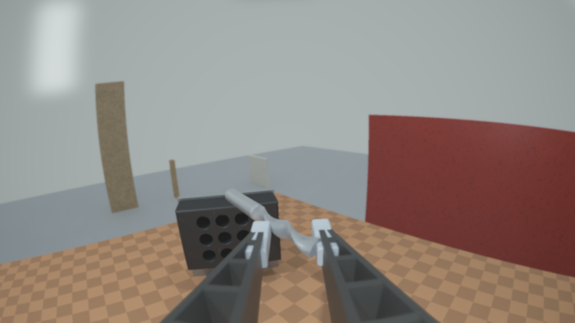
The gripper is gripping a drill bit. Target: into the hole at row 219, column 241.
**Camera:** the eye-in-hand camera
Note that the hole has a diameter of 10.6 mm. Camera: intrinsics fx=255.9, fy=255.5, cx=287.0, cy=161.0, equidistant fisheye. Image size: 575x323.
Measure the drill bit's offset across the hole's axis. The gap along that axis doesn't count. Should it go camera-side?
No.
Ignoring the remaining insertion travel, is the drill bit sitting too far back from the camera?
No.
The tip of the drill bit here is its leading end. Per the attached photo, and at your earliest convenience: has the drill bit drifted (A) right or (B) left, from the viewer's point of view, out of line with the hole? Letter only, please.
B
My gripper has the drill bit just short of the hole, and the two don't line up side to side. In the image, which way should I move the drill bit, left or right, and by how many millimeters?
Right, 5.0 mm
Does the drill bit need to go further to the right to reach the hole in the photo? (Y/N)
Y
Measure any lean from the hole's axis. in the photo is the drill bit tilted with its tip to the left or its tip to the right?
left
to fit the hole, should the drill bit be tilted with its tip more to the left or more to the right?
right
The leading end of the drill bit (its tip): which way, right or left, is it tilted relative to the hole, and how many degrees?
Left, 20°
